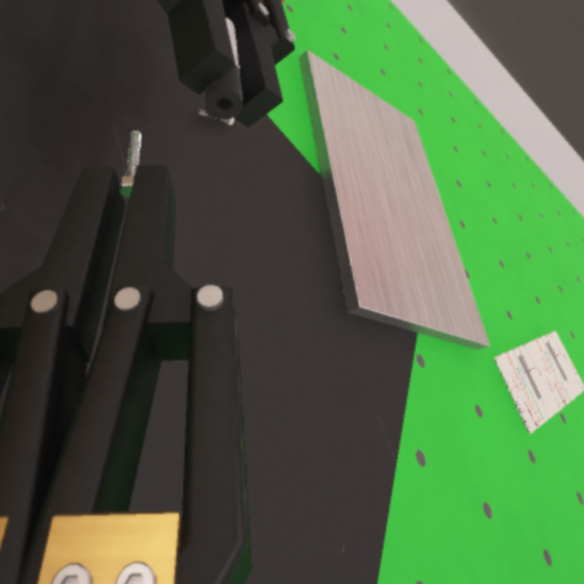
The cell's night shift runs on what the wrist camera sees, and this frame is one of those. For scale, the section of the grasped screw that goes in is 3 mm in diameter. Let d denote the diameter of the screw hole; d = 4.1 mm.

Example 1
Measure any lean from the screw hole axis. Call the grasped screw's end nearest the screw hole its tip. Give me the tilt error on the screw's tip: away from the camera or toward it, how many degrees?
Away from the camera, 2.9°
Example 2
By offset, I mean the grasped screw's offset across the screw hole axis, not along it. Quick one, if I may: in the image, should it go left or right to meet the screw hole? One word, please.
right
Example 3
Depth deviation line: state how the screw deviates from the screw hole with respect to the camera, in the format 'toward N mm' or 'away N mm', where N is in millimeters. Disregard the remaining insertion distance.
away 9.6 mm
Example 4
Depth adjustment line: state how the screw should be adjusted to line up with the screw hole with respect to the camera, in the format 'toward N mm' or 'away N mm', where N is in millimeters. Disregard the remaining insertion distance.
toward 9.6 mm
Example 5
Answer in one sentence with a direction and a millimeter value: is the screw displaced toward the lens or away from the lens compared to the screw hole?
It is displaced 9.6 mm away from the lens.
